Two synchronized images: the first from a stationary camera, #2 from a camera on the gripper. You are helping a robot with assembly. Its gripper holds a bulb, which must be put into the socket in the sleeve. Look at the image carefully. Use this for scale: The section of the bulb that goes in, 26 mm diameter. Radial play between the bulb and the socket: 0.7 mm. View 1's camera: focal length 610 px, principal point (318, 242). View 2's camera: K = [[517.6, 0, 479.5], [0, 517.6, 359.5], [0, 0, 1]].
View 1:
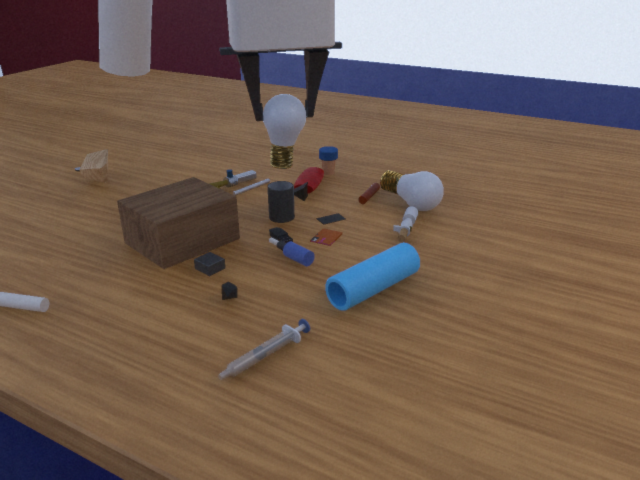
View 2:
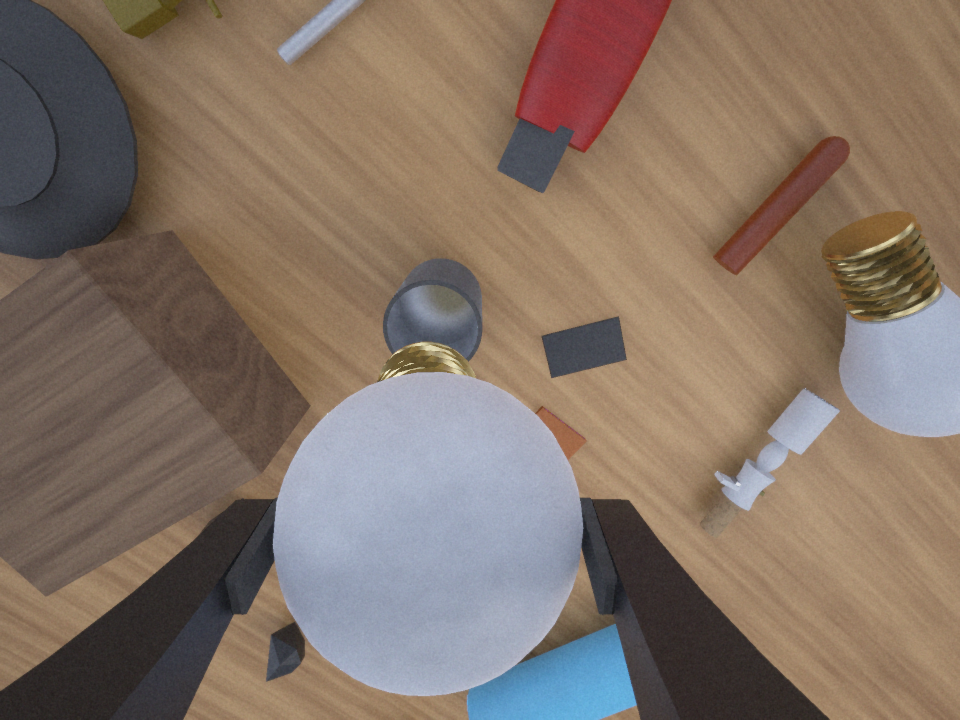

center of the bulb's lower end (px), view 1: (281, 165)
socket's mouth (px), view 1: (280, 185)
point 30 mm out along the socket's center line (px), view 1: (279, 160)
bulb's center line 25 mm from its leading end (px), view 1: (282, 143)
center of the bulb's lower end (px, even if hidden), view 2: (426, 386)
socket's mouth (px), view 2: (432, 329)
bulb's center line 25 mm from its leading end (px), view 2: (428, 431)
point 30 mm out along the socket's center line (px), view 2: (422, 364)
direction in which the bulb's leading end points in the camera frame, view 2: [-0.11, -0.33, 0.94]
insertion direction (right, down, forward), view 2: [0.00, -0.34, 0.94]
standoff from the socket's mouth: 27.0 mm
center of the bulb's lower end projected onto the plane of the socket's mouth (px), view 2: (435, 352)
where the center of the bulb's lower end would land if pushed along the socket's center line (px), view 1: (282, 187)
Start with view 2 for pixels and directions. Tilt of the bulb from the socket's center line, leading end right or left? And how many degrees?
6° left
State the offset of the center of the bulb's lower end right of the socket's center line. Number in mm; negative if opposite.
2.6
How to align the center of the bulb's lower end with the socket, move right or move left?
left
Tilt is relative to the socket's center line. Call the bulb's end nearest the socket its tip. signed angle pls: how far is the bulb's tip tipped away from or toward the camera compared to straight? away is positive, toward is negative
+2°
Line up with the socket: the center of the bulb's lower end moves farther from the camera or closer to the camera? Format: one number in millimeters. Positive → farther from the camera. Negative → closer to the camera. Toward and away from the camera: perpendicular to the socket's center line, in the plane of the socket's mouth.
-6.8
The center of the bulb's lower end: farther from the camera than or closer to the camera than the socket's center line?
farther
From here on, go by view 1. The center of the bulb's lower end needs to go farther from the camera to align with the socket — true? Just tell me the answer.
yes
